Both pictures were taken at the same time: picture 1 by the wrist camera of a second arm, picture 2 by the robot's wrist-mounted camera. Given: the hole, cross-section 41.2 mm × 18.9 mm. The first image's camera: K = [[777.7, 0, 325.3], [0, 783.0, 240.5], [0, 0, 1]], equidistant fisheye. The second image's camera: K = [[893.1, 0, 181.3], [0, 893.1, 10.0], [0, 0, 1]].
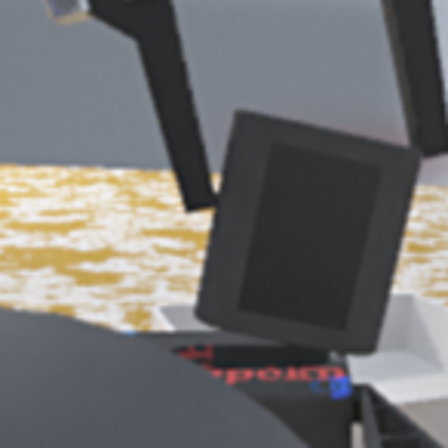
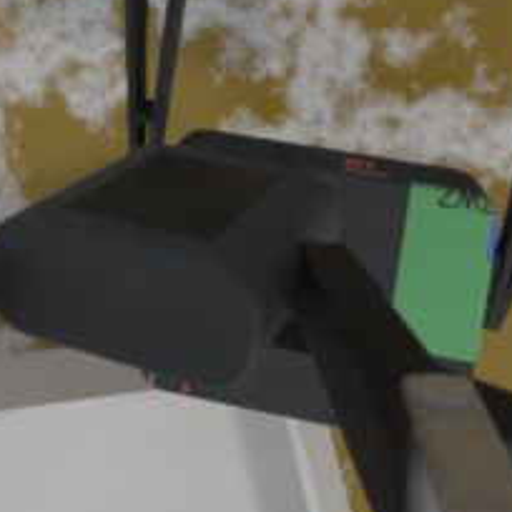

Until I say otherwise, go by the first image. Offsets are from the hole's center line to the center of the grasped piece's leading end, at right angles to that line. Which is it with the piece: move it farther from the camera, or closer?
Move it farther from the camera, 21.2 mm.
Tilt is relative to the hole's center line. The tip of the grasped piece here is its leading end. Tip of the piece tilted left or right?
Left
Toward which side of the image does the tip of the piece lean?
Left
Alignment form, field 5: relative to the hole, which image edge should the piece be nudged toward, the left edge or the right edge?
Left edge
